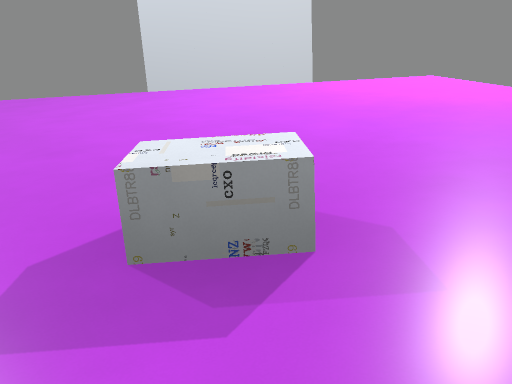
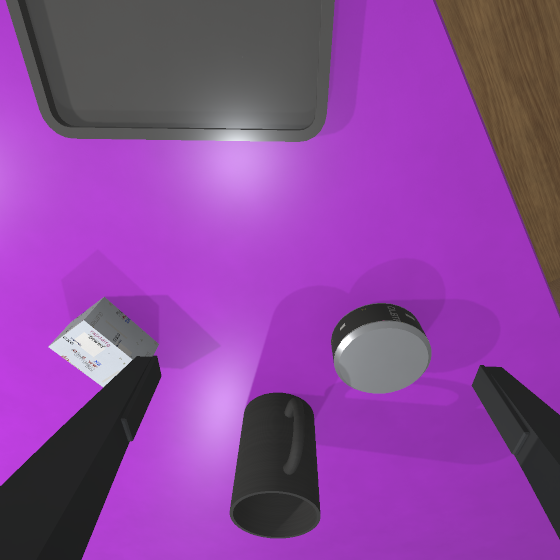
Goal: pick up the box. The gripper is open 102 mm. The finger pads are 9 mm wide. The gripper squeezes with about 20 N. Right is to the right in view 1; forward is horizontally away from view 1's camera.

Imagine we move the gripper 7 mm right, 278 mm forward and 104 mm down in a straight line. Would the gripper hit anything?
No.
